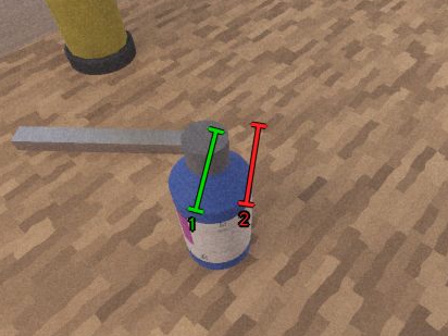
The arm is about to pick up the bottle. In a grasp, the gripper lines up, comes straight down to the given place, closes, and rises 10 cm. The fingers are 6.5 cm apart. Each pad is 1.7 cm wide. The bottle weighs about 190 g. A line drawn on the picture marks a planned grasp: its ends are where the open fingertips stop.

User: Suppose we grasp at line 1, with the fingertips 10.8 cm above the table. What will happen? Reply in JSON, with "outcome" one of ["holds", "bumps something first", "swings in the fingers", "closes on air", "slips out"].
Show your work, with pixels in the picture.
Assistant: Open fingertips: (195, 210) and (216, 130)
Way in: clear.
The fingers overlap it by 2.2 cm from their tips.
Width at the pads: 2.8 cm
Once gripped, the pads press on it about 20° from head-on.
Weight: about 190 g
Center of mass: (214, 207), 0.0 cm horizontally from the middle of where it's gripped
The pads can hold that.
Answer: {"outcome": "holds"}
